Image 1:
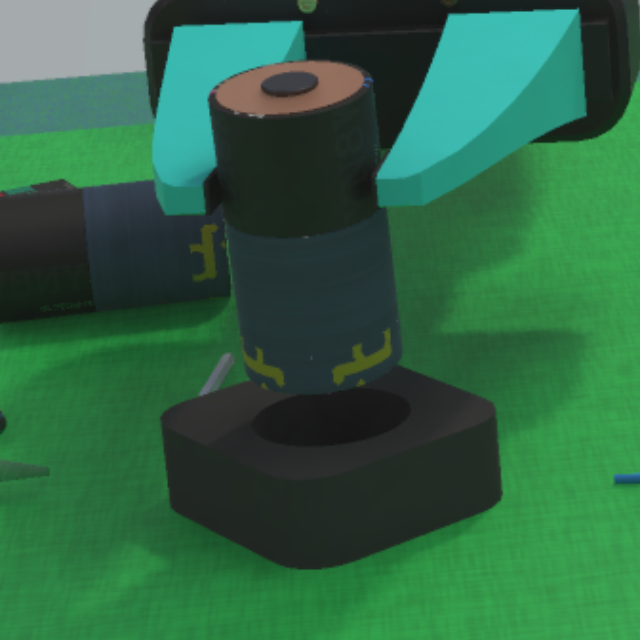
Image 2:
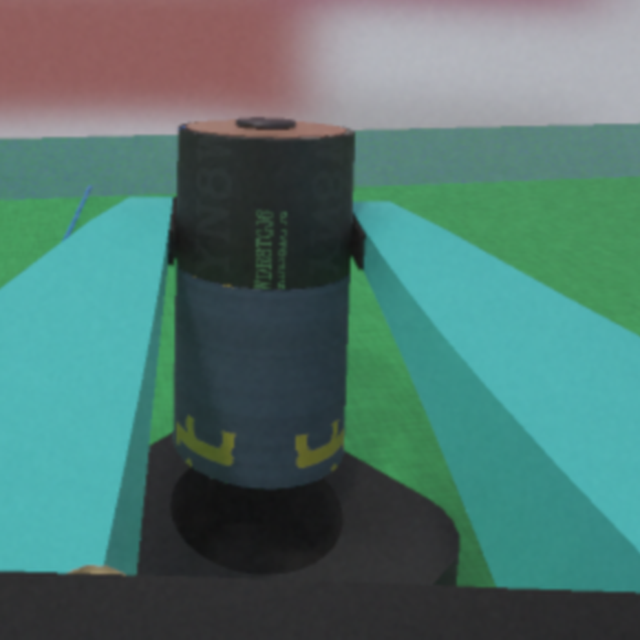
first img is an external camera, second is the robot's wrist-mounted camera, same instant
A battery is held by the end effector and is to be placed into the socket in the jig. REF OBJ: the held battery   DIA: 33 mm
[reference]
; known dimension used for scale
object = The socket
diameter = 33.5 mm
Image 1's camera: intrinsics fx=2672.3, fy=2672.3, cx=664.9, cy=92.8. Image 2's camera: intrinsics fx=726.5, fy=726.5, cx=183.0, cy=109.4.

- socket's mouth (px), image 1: [331, 416]
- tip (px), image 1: [324, 359]
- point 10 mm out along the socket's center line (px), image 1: [327, 371]
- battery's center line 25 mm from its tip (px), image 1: [310, 250]
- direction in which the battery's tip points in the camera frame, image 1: [0.07, 0.93, 0.35]
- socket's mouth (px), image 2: [255, 505]
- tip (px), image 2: [257, 439]
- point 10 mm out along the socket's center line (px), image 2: [257, 459]
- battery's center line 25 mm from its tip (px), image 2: [260, 314]
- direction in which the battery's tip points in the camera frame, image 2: [-0.02, 1.00, 0.08]
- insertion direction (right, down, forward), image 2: [-0.01, 0.98, 0.19]
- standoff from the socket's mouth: 13.2 mm
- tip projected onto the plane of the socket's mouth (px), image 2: [255, 499]
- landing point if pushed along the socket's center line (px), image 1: [330, 419]

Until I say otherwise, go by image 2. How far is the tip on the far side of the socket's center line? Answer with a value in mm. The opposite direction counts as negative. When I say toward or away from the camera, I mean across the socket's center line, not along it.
1.5

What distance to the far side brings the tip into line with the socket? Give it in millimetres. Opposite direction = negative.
-1.5

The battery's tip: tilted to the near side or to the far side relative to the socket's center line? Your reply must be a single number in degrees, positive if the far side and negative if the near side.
-6

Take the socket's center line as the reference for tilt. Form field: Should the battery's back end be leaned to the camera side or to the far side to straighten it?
The back end should be leaned 6° to the camera side.

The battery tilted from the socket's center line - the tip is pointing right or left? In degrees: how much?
0 degrees

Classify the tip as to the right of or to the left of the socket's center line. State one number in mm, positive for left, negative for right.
0.1
